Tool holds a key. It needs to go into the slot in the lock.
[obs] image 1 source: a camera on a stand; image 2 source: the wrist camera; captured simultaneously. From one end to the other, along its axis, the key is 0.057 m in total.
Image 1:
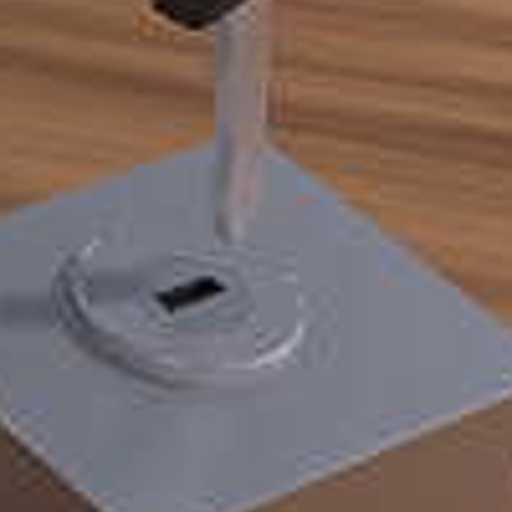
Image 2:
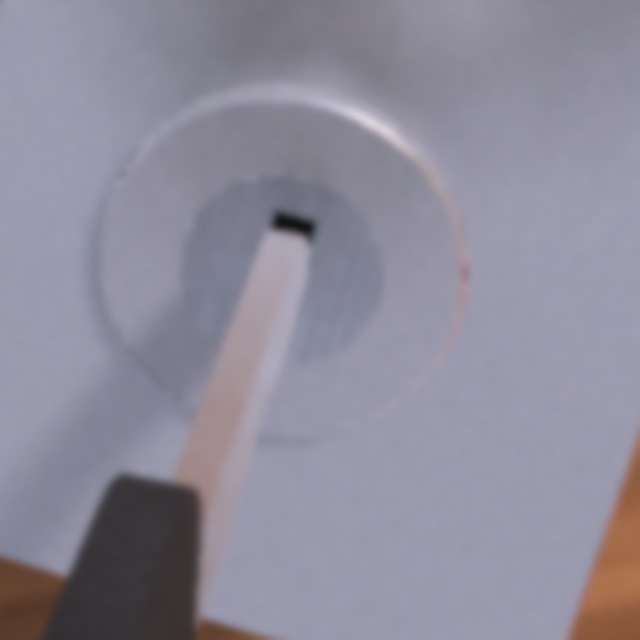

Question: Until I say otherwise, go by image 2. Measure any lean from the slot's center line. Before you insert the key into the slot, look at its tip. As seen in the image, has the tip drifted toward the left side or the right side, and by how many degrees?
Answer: The right side, 4 degrees
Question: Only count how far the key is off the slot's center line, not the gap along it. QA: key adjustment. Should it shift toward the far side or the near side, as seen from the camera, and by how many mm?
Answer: Far side, 4.0 mm
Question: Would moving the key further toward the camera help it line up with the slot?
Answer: No
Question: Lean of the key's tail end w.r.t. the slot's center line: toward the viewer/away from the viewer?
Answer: away
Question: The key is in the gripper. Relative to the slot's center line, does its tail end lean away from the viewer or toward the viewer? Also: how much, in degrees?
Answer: away, 11°
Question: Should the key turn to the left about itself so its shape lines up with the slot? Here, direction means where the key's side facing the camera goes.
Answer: no
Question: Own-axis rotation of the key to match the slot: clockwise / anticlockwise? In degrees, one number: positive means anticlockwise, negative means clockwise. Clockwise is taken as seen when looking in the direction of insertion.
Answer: -9
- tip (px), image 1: (231, 234)
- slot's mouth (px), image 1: (189, 293)
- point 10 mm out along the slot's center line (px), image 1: (208, 216)
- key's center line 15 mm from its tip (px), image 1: (234, 121)
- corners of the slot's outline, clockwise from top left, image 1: (151, 297), (208, 275), (227, 290), (170, 312)
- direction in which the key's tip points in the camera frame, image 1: [0.00, 0.83, 0.55]
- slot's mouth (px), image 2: (280, 271)
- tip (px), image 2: (290, 259)
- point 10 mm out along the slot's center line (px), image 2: (264, 338)
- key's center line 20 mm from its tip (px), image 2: (218, 465)
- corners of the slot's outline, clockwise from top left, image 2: (275, 209), (317, 221), (285, 331), (244, 319)
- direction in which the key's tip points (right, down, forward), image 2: [0.22, -0.39, 0.89]
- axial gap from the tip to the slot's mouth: 6.6 mm
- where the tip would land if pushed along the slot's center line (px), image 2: (299, 218)
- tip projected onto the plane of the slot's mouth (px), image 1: (218, 284)
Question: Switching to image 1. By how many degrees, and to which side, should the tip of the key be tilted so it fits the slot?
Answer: 9° to the left
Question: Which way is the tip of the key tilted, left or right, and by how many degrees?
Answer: Right, 9 degrees
